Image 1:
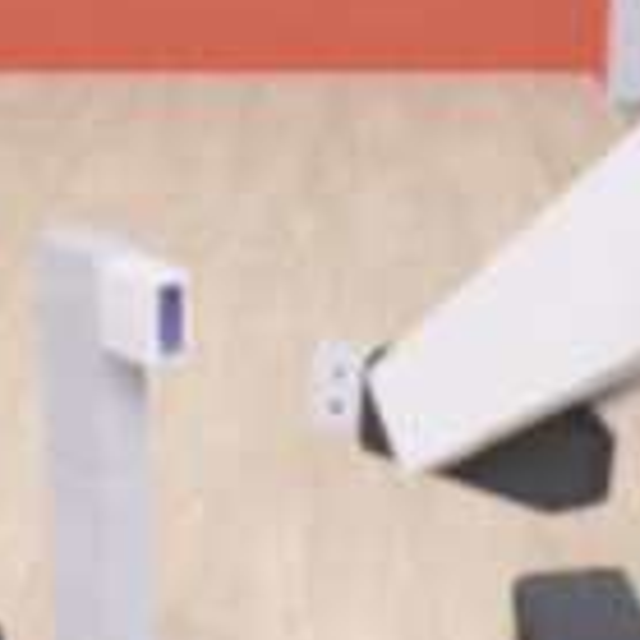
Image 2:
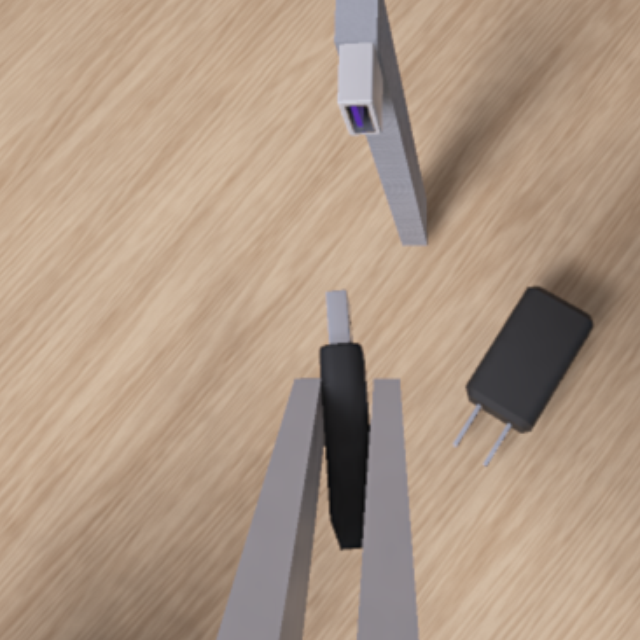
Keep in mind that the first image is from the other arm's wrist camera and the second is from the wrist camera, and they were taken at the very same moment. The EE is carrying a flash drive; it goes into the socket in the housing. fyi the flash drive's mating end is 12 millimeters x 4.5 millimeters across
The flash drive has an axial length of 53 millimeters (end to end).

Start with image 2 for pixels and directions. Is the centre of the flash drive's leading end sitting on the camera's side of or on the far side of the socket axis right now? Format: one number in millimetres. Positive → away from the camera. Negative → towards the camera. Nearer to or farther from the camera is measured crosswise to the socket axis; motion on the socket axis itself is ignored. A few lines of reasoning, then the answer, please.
Image 2: tip at (338, 298), socket at (360, 119)
Image 1: tip at (321, 379), socket at (170, 320)
Let g be the gap along the axis, d the offset away from image 2's camera, and s the offset to the right in image 2
s ≈ -4.0 mm
In image 2 it looks 38.4 mm out along the axis: 0.87 g + 0.5 d + 0.01 s = 38.4
In image 1 it looks 0.2 mm across the axis (down is positive): 0.96 d - 0.28 s = 0.2
Solving: g = 44.7 mm, d = -1.0 mm
So: -1.0
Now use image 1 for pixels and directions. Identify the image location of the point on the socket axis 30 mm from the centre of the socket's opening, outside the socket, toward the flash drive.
(280, 362)
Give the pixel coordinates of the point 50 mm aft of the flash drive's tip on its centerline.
(584, 463)
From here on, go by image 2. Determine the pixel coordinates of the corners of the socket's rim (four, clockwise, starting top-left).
(345, 106), (366, 105), (374, 131), (354, 132)
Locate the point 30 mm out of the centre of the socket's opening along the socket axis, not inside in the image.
(357, 237)
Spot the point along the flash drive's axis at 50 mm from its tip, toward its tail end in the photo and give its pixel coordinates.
(355, 533)
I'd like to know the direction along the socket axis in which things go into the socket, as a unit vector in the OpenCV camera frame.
[0.00, -0.96, 0.27]
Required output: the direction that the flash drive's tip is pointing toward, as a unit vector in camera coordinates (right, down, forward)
[-0.10, -0.96, 0.27]
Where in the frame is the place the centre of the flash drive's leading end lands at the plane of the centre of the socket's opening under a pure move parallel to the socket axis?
(343, 116)
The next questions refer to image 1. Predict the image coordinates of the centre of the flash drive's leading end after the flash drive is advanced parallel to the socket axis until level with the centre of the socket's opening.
(152, 314)
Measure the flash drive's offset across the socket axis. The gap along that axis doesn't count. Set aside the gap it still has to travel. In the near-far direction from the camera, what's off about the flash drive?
It's too near the camera.
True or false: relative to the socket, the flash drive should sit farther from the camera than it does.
True
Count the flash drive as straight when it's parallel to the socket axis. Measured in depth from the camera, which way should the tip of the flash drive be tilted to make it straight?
Away from the camera
